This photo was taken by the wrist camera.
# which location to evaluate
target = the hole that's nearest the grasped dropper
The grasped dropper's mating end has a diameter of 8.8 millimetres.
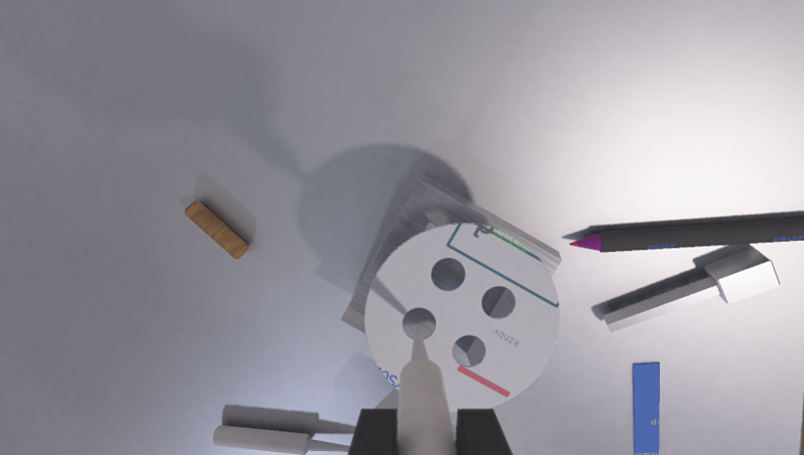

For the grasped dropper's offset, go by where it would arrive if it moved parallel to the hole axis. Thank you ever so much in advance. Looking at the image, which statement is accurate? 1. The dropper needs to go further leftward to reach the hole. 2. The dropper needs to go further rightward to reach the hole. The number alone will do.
2
